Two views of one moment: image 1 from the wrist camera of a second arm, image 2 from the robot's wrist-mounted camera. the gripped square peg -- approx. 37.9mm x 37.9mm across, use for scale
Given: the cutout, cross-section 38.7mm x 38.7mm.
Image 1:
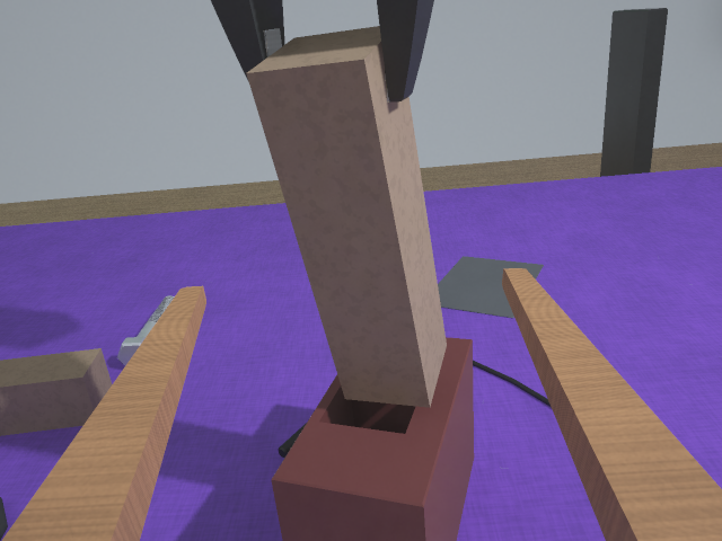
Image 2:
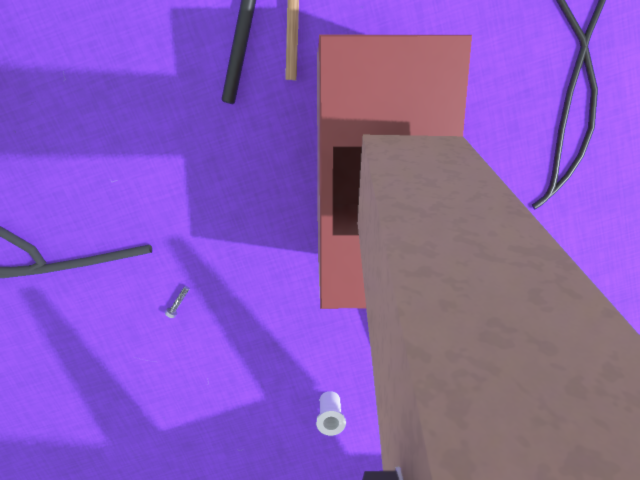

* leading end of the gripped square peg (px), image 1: (397, 371)
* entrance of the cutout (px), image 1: (374, 400)
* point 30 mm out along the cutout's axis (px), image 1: (368, 343)
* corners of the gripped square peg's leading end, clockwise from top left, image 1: (369, 340), (446, 345), (430, 407), (345, 399)
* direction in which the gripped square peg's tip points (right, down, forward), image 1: [0.19, 0.81, 0.55]
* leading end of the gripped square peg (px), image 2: (407, 182)
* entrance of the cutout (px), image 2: (377, 192)
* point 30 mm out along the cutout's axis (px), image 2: (389, 207)
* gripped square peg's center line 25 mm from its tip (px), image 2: (418, 209)
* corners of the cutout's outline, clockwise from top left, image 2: (332, 146), (425, 146), (419, 234), (332, 235)
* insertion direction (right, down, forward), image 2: [-0.02, -0.30, 0.96]
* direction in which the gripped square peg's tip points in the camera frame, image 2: [0.03, -0.49, 0.87]
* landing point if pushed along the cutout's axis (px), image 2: (401, 177)
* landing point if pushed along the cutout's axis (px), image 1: (399, 395)
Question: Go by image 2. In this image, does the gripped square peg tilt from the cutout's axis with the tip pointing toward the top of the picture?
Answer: yes
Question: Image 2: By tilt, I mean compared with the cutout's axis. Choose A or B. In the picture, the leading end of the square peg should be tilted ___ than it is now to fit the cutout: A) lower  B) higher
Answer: A
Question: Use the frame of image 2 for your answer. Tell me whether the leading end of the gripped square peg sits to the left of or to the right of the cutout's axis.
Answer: right
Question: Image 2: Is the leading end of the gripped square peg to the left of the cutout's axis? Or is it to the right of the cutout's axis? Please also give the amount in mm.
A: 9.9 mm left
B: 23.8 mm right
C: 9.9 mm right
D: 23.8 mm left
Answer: C
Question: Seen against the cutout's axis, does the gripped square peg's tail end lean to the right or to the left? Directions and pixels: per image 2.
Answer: left
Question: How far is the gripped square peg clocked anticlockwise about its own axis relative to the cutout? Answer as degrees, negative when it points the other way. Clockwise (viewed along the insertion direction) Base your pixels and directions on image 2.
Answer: -0.8
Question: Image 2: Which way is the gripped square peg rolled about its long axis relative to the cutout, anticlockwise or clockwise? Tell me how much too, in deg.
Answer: 0.8° clockwise
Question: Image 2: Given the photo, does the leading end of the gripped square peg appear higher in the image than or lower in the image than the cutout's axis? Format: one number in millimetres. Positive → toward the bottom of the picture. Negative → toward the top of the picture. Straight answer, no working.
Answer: -6.4
